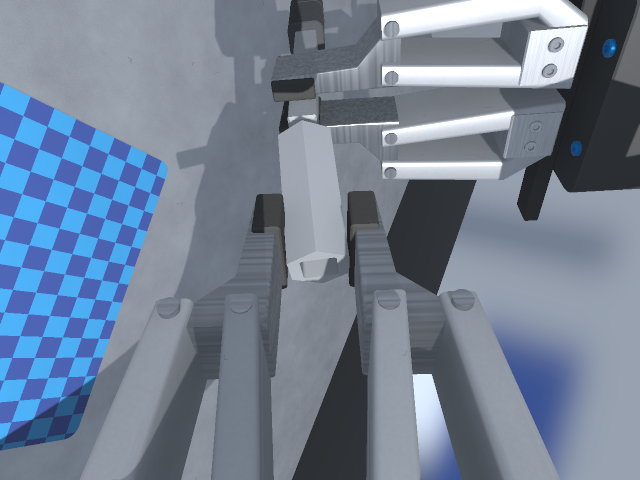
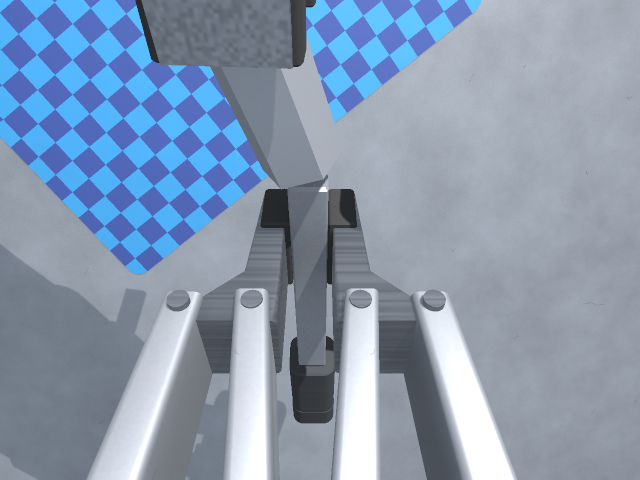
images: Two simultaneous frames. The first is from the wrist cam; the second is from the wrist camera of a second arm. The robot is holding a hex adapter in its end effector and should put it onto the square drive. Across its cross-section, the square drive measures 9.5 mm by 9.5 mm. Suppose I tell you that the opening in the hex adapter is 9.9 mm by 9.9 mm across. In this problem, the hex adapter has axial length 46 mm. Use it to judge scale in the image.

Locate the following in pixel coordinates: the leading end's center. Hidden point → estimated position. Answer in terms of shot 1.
(305, 141)
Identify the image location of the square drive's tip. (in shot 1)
(303, 130)
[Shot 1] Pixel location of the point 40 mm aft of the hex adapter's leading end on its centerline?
(317, 247)
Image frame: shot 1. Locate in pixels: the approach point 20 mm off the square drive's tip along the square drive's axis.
(302, 164)
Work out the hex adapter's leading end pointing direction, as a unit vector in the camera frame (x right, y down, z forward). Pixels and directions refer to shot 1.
[-0.10, -0.85, 0.51]
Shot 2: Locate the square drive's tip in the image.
(308, 176)
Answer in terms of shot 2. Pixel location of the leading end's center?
(302, 160)
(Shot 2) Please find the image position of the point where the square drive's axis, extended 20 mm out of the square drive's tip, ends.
(306, 98)
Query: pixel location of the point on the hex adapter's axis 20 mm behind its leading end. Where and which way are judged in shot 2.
(270, 83)
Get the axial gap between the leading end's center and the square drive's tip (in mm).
5.0 mm
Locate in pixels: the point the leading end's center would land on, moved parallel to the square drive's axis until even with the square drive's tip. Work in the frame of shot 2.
(303, 178)
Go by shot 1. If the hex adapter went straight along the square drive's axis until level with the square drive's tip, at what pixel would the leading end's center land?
(306, 133)
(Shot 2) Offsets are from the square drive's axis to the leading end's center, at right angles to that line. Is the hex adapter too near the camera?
Yes
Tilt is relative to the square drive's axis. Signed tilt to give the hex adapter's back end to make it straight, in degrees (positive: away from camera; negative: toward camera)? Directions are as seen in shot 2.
+3°
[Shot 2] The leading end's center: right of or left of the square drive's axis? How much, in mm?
Left, 1.2 mm
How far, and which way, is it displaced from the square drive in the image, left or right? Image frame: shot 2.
1.2 mm left
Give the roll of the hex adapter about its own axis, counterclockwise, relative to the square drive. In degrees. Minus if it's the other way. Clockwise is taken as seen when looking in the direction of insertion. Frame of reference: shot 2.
1
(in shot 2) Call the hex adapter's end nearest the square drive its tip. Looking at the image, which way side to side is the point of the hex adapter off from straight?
Right
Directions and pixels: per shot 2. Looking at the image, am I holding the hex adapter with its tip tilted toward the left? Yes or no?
No
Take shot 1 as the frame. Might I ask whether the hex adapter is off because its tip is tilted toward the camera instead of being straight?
Yes
